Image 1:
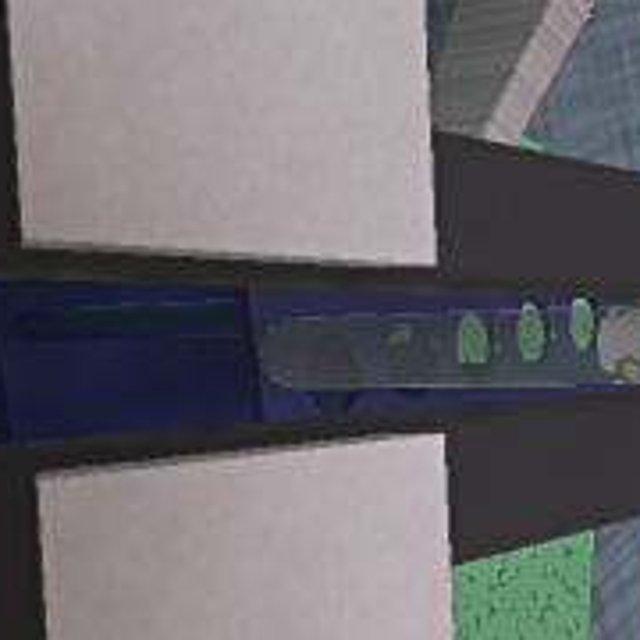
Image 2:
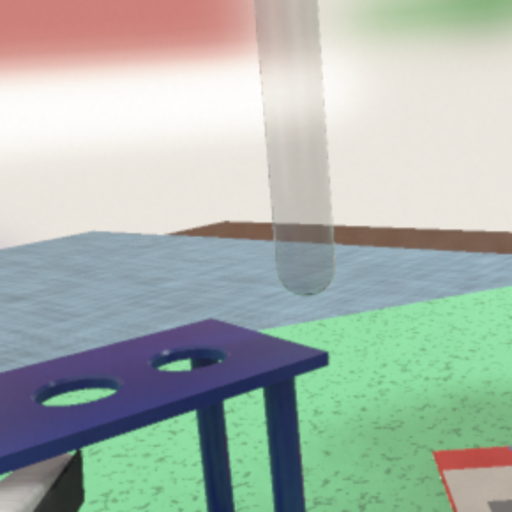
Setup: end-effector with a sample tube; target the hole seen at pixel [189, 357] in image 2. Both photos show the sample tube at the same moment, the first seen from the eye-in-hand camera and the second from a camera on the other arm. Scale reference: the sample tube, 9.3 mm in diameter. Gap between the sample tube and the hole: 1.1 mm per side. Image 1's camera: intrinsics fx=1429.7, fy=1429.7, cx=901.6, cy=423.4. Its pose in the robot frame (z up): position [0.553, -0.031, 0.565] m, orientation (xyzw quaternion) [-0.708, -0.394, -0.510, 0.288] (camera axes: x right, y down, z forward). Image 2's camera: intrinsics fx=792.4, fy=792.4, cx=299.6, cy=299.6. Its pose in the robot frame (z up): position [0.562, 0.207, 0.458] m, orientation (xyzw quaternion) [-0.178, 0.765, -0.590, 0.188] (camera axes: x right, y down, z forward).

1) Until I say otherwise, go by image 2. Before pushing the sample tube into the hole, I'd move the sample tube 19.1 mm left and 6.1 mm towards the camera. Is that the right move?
Yes. It's already straight, so go ahead.
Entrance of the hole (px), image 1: (336, 375)
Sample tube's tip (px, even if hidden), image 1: (270, 354)
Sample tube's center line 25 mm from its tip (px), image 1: (434, 349)
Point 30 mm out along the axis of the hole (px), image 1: (516, 372)
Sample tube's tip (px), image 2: (308, 294)
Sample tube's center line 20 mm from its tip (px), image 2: (298, 166)
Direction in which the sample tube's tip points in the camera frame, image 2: [0.08, 0.97, 0.23]
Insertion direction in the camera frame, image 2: [0.08, 0.97, 0.23]
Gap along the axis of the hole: 6.4 mm
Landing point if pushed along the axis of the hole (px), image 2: (311, 333)
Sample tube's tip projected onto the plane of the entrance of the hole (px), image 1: (230, 355)
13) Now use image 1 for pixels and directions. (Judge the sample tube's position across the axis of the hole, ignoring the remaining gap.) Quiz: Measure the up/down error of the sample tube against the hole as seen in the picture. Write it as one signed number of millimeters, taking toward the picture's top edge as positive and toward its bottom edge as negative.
+3.1 mm
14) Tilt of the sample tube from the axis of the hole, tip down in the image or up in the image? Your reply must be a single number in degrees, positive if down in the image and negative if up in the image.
0
